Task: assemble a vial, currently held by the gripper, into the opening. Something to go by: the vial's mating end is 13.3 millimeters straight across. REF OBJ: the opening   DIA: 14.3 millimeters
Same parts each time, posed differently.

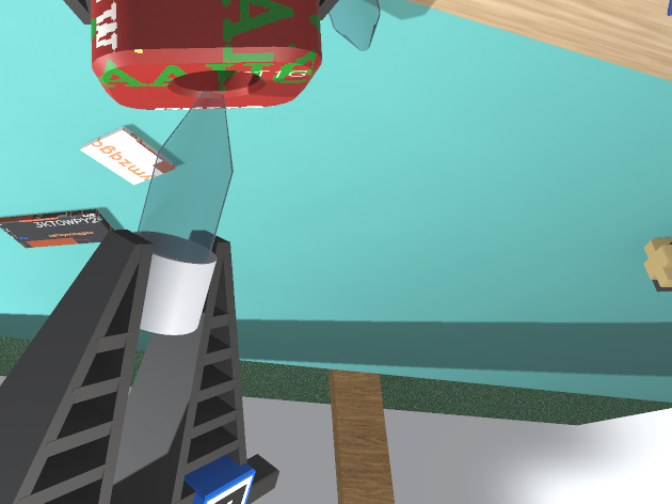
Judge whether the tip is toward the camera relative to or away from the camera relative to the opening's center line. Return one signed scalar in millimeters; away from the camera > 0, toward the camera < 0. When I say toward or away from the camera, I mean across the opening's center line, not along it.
1.6

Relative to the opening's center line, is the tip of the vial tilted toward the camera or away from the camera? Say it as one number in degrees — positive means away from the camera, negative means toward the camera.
-14

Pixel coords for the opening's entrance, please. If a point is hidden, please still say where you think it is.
[217, 85]

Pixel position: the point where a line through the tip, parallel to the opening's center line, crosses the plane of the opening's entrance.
[214, 88]

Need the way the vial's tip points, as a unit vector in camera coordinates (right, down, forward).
[0.26, -0.96, -0.12]

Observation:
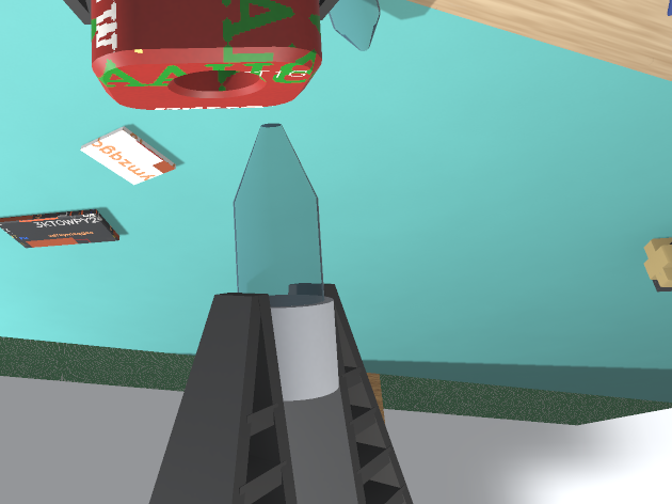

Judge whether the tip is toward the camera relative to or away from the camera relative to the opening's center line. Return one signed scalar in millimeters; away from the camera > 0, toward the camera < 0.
-2.1

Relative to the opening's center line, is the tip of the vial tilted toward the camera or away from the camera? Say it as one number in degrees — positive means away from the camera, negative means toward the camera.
-1

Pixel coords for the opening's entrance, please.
[217, 85]

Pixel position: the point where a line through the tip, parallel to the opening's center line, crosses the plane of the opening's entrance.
[269, 79]

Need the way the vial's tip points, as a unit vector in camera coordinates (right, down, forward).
[-0.04, -0.99, 0.10]
